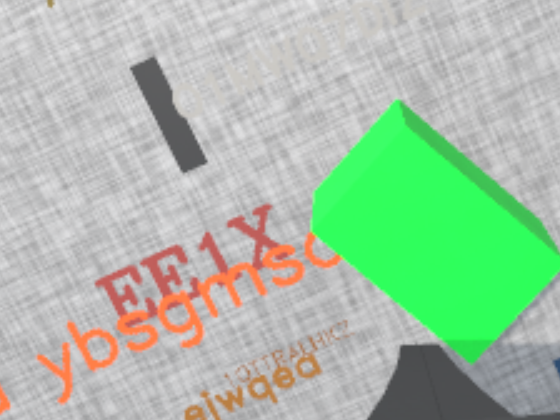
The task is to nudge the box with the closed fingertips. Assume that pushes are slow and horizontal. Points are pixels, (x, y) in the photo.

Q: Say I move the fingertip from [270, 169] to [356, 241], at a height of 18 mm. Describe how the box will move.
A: It slides, and turns counterclockwise by about 25° (seen from above).
